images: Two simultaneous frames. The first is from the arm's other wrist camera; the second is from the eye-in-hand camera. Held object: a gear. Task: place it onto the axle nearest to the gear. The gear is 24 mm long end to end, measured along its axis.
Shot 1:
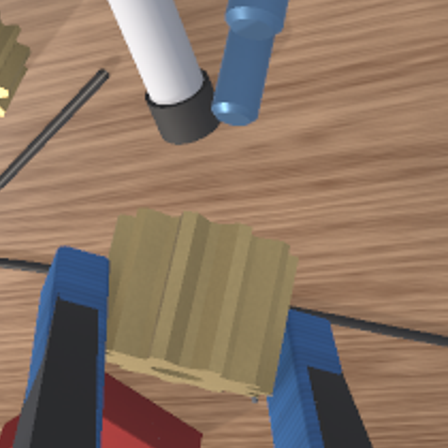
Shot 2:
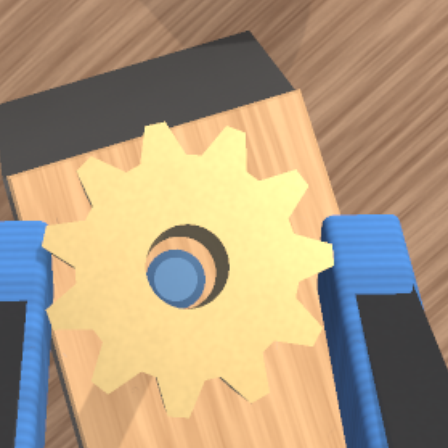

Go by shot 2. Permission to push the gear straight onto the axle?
Yes. It's lined up and straight, so slide it straight on.
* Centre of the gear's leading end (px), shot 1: (207, 240)
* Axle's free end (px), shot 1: (233, 119)
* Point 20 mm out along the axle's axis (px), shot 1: (210, 222)
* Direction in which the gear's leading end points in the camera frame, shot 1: [0.22, -0.93, 0.28]
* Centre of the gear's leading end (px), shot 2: (179, 273)
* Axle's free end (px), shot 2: (175, 279)
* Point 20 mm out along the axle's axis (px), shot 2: (180, 275)
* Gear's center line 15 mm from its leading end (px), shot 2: (184, 269)
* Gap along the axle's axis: 23.3 mm
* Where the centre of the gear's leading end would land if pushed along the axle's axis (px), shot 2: (174, 278)
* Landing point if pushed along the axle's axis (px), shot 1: (233, 119)
